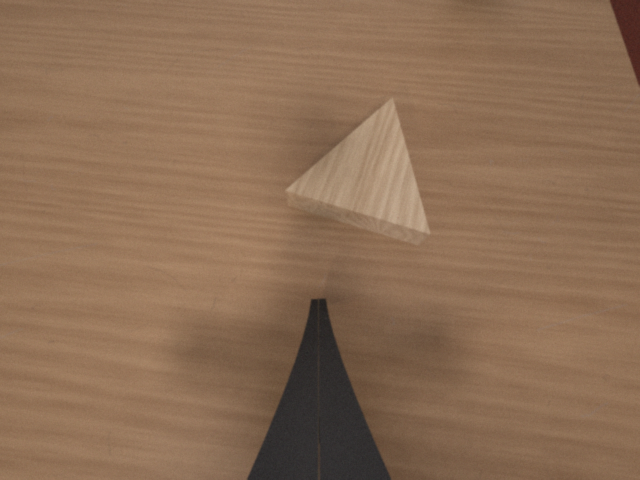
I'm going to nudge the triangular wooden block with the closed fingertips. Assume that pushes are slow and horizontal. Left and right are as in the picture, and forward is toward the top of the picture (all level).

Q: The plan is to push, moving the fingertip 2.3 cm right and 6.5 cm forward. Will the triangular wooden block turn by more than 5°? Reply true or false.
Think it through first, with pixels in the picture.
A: The push goes from [318, 306] to [361, 185].
In the picture, it goes mostly up.
The center of mass is at [366, 178].
The push's line passes through the center of mass.
Pushing up, through the center of mass, slides it with almost no turn.
Answer: false
